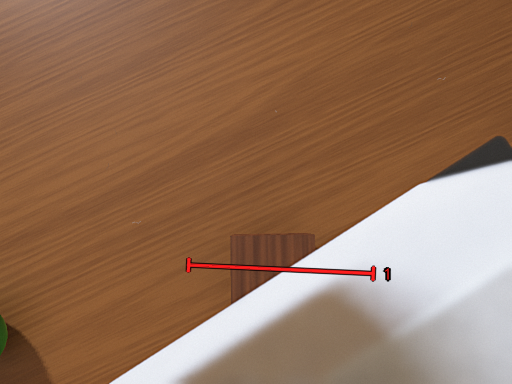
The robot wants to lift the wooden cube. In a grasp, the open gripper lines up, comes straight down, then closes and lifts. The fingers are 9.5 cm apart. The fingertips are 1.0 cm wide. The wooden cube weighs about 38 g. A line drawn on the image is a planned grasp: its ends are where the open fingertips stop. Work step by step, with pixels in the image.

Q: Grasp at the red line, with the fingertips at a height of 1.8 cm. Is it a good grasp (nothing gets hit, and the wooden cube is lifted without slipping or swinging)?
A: Open fingertips: [188, 265] and [373, 273]
Way in: clear.
The fingers overlap it by 2.2 cm from their tips.
Width at the pads: 3.9 cm
Once gripped, the pads press on it head-on.
Weight: about 38 g
Center of mass: [271, 273], 0.2 cm horizontally from the middle of where it's gripped
The pads can hold that.
Answer: Yes.
